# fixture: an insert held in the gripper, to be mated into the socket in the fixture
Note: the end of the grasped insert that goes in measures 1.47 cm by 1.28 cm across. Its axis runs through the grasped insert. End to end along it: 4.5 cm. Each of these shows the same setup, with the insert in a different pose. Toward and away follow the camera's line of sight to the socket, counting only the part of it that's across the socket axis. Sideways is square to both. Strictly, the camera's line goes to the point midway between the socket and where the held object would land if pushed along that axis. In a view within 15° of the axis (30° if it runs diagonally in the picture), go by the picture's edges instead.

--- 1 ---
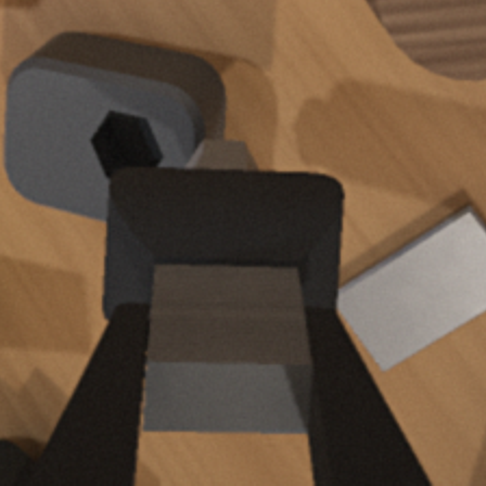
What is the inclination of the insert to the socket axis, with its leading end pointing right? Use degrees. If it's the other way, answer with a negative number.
-16
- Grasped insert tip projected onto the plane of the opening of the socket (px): (225, 165)

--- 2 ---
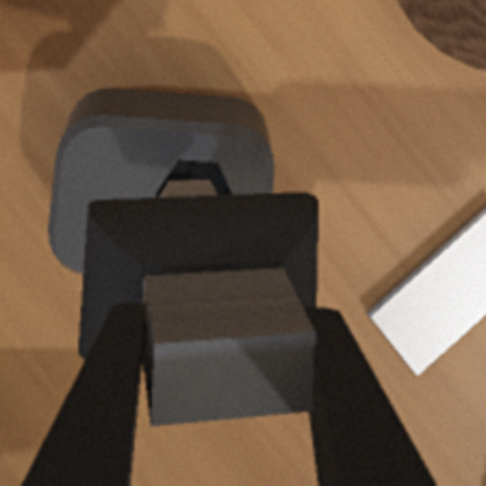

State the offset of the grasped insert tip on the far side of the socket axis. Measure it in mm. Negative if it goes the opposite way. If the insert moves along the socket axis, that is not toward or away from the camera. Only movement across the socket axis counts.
-2

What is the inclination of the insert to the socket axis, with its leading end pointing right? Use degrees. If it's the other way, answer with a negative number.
-8

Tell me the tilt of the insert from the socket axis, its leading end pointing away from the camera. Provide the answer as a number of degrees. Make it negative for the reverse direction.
7
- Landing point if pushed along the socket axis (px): (187, 187)

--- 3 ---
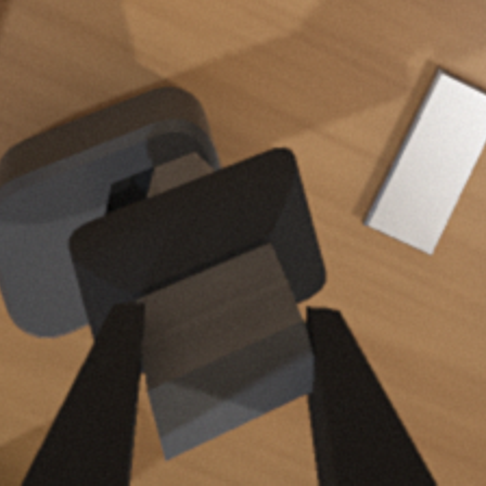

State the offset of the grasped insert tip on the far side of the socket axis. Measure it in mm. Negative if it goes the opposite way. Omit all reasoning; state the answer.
-2

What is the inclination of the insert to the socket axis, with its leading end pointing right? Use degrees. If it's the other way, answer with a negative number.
-3

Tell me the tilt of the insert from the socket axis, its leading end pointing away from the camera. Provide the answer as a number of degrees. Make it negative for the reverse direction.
2
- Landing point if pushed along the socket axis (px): (183, 191)

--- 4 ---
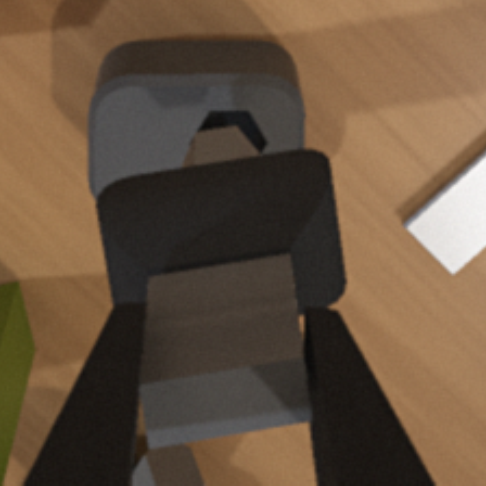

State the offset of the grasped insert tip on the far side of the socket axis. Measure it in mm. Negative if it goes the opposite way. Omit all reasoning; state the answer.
-4

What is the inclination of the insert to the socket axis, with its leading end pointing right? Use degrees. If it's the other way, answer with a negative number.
0

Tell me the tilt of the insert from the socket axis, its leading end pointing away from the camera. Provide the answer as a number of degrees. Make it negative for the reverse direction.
0
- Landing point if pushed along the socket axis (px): (220, 122)

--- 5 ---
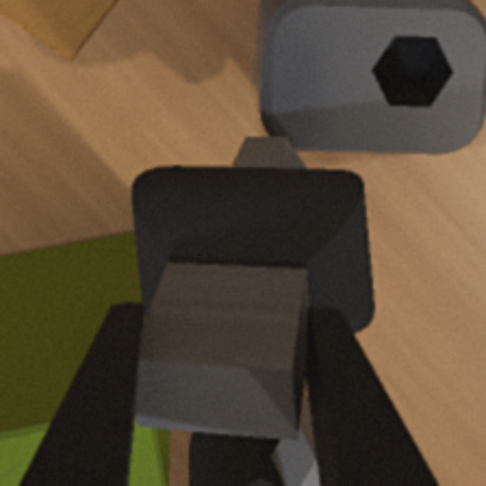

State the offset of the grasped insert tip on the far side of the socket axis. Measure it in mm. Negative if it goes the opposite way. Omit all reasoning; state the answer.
7

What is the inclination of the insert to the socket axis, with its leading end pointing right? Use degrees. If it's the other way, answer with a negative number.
14

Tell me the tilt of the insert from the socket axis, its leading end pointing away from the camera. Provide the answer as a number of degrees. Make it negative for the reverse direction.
5
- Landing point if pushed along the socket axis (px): (268, 163)

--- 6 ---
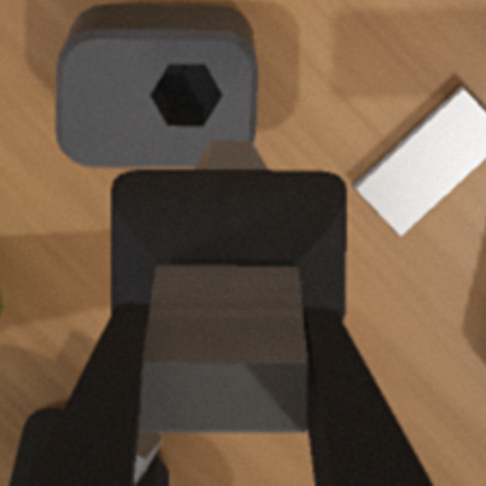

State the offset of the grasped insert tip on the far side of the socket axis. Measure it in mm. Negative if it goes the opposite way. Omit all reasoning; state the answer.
2

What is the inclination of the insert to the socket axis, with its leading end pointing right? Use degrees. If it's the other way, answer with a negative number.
3

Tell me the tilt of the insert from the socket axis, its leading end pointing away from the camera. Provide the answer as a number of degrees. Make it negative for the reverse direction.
0
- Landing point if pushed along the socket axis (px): (227, 104)

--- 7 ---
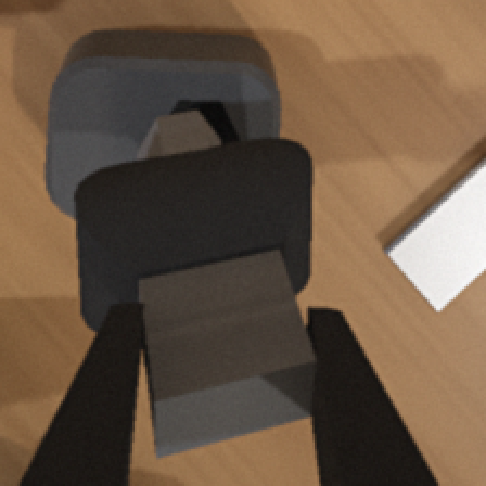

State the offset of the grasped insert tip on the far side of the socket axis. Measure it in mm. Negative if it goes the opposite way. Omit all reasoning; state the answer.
0

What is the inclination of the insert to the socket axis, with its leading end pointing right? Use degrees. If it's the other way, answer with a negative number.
-12

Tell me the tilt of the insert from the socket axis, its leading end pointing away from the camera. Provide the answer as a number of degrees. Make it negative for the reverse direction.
-13
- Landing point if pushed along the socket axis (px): (178, 136)

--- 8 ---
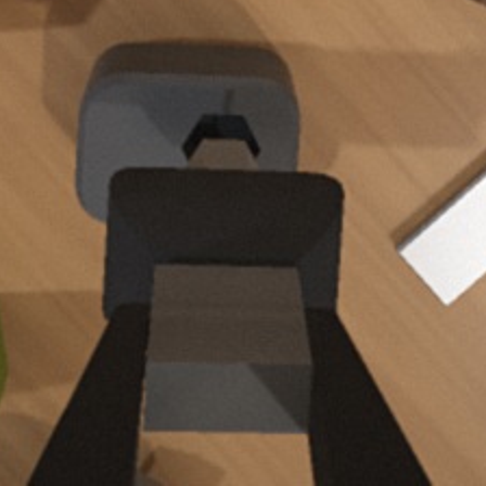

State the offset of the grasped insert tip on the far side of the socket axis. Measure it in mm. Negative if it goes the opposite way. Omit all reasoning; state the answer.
0

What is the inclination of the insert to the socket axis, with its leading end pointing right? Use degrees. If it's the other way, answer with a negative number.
0

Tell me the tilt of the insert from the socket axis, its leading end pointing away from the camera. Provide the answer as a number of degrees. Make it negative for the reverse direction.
0
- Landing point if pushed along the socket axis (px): (221, 149)
